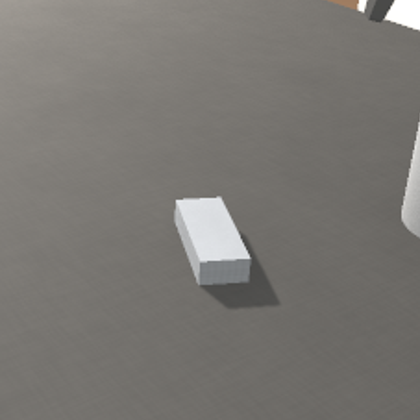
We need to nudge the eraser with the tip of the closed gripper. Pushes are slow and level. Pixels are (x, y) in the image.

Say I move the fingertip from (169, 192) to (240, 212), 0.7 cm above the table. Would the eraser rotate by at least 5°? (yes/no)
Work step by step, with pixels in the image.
In the image, it goes mostly right.
The center of mass is at (210, 238).
The push's line passes above the center of mass.
Pushing right, above the center of mass, turns it clockwise.
Answer: yes
